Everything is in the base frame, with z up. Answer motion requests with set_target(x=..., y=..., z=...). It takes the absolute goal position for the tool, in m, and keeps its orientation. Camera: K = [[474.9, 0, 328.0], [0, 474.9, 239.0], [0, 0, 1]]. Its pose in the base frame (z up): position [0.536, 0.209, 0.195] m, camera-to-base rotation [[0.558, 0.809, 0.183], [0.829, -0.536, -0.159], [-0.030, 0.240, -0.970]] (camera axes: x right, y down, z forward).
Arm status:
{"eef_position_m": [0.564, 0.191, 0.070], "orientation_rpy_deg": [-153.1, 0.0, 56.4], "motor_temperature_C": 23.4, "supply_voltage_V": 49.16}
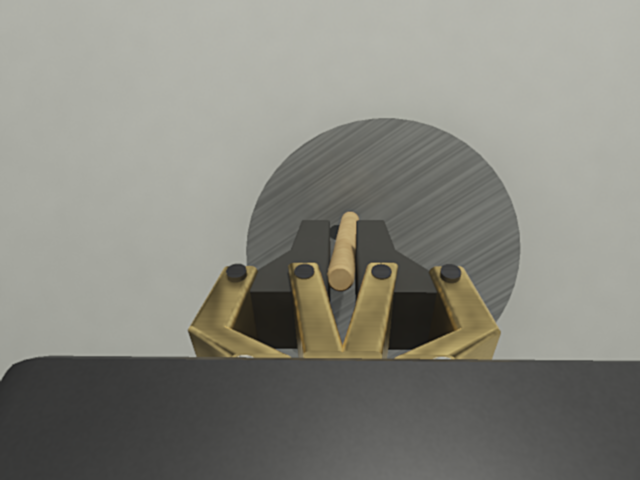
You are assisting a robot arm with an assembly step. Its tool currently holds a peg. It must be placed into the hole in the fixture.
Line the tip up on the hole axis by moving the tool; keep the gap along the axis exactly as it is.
set_target(x=0.567, y=0.183, z=0.070)
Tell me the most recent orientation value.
[-153.1, 0.0, 56.4]
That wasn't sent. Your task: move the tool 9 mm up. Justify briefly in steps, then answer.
Now at [0.564, 0.191, 0.070]
Move by [0.000, 0.000, 0.009]
x: 0.564 + 0.000 = 0.564
y: 0.191 + 0.000 = 0.191
z: 0.070 + 0.009 = 0.079
=> set_target(x=0.564, y=0.191, z=0.079)
